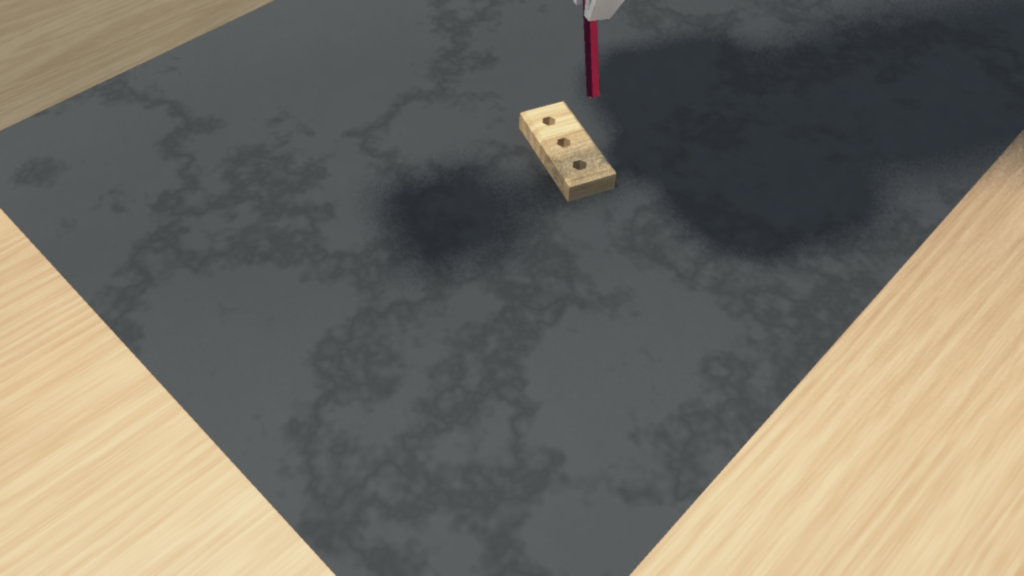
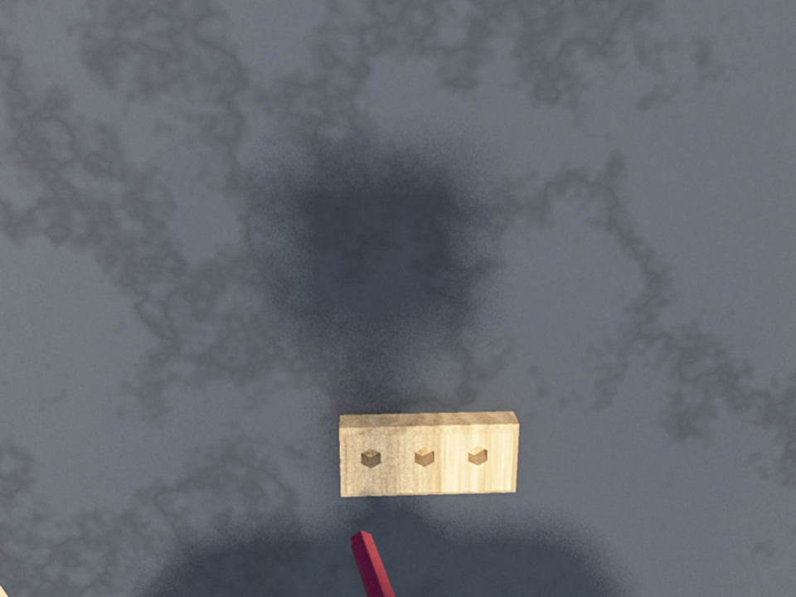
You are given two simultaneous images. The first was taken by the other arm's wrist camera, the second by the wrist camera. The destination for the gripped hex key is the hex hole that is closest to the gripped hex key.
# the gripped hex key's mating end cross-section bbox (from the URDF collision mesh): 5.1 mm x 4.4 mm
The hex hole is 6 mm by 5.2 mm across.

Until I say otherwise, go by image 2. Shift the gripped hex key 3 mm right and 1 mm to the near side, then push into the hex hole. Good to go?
No. Tilt the gripped hex key's rear end 11° left and 3° to the far side, pivoting on its tip. Then make that move, and slide it straight in.
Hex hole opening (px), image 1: [579, 165]
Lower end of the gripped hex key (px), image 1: [593, 94]
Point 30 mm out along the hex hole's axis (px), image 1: [586, 102]
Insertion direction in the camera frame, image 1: [-0.02, 0.63, 0.78]
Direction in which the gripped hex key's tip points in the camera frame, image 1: [0.10, 0.74, 0.67]
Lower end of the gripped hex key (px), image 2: [360, 540]
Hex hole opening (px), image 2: [370, 458]
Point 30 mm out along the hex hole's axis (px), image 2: [373, 523]
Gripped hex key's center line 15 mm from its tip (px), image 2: [374, 580]
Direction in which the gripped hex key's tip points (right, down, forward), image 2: [-0.23, -0.23, 0.94]
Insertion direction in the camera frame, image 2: [-0.05, -0.28, 0.96]
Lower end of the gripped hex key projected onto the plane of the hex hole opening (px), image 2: [360, 461]
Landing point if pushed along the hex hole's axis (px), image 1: [584, 169]

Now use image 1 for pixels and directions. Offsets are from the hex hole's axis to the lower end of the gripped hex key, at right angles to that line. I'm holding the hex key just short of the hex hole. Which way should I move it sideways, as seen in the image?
Left.

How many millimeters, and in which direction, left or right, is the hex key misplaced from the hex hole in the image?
2 mm, right
